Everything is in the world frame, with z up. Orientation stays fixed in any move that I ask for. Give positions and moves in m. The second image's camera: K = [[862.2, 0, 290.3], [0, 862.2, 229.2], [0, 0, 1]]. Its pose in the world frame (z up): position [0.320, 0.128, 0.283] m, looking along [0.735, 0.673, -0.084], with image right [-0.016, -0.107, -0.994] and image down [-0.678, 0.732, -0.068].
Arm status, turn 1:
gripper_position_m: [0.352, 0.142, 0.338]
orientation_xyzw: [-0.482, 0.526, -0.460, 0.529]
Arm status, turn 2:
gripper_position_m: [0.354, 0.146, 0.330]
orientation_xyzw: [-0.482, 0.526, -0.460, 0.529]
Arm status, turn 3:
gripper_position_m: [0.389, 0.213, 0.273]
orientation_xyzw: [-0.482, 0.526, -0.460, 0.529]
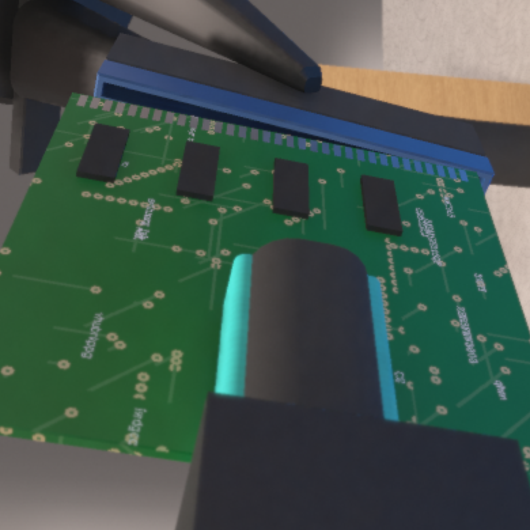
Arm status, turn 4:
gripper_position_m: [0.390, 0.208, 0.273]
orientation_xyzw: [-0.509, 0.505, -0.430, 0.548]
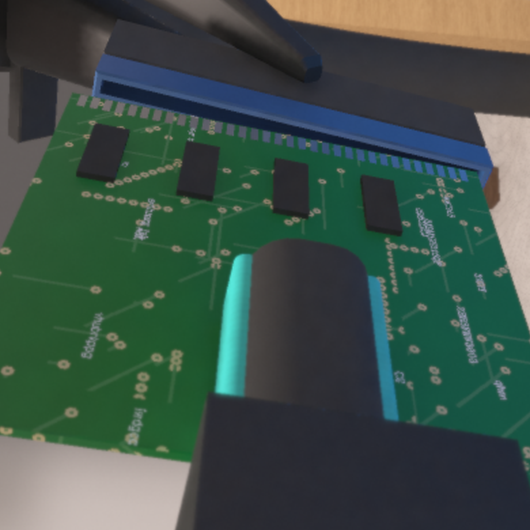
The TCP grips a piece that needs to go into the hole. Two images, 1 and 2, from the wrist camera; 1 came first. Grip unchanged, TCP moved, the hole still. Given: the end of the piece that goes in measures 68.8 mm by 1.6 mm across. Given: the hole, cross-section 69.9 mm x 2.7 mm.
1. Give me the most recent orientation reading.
[-0.509, 0.505, -0.430, 0.548]
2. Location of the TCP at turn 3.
[0.389, 0.213, 0.273]
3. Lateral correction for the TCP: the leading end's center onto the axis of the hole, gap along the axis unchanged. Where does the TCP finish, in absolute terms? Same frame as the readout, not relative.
[0.389, 0.211, 0.270]
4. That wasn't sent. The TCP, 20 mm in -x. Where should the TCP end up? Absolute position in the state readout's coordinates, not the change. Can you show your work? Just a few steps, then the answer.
Now at [0.390, 0.208, 0.273]
Move by [-0.020, 0.000, 0.000]
x: 0.390 - 0.020 = 0.370
y: 0.208 + 0.000 = 0.208
z: 0.273 + 0.000 = 0.273
Answer: [0.370, 0.208, 0.273]
